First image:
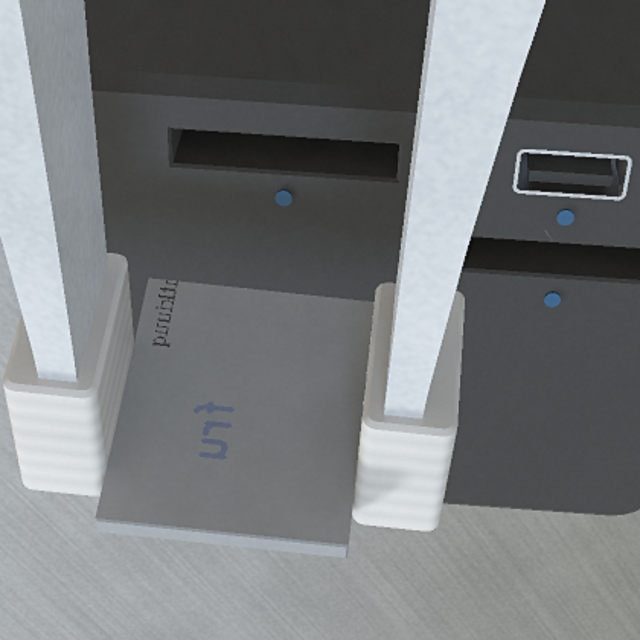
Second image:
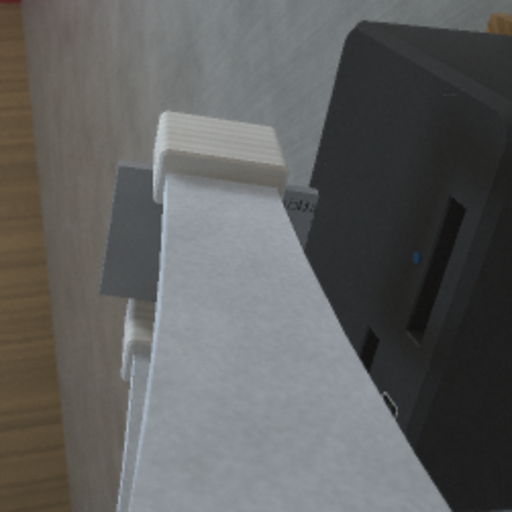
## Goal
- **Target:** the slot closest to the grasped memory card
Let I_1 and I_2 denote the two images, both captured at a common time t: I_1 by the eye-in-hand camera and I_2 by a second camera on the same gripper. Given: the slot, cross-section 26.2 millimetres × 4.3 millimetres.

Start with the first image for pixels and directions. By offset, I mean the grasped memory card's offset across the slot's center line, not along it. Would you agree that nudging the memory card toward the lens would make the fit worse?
No
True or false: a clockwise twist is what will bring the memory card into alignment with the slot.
False
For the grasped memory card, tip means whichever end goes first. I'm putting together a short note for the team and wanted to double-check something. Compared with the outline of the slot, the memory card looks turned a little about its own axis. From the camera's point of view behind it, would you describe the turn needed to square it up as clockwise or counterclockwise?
Counterclockwise
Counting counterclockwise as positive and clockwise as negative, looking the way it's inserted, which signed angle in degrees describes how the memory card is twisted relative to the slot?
-2°
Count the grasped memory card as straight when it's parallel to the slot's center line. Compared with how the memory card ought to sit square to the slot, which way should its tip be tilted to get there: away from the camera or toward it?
Away from the camera
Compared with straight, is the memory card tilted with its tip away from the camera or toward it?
It's tilted with its tip toward the camera.
